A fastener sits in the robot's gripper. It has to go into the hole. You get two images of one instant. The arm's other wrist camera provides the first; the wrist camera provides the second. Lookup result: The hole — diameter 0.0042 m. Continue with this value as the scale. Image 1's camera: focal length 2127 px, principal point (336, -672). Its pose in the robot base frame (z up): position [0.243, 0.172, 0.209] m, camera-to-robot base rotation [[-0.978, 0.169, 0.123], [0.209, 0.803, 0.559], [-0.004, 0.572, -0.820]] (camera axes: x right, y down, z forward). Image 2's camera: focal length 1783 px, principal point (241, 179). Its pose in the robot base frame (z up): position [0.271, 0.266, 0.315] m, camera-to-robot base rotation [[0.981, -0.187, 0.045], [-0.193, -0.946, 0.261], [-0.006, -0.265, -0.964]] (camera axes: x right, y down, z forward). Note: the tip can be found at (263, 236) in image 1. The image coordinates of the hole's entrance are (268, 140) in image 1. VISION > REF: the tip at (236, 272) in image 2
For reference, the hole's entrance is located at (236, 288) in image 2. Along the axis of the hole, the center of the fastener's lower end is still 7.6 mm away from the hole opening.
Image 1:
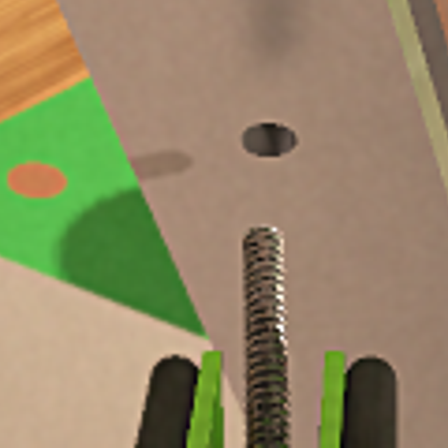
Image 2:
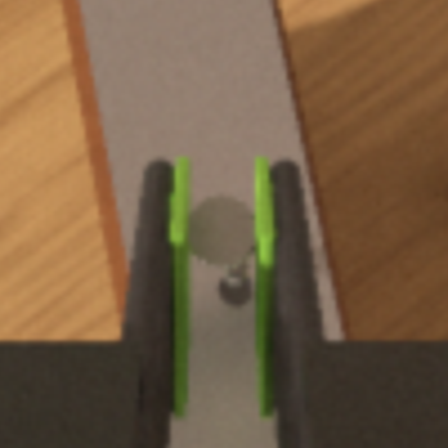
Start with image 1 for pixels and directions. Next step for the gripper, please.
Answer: Tilt the fastener's rear end 3° to the left and 3° further from the camera, pivoting on its tip. Then push it straight in.
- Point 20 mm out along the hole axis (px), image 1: (259, 407)
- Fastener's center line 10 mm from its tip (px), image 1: (266, 369)
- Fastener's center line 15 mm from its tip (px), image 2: (228, 248)
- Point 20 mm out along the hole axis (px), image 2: (234, 249)
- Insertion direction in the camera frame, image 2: [0.01, 0.27, 0.96]
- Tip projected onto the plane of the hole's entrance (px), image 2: (237, 287)
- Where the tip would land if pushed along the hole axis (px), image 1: (266, 141)
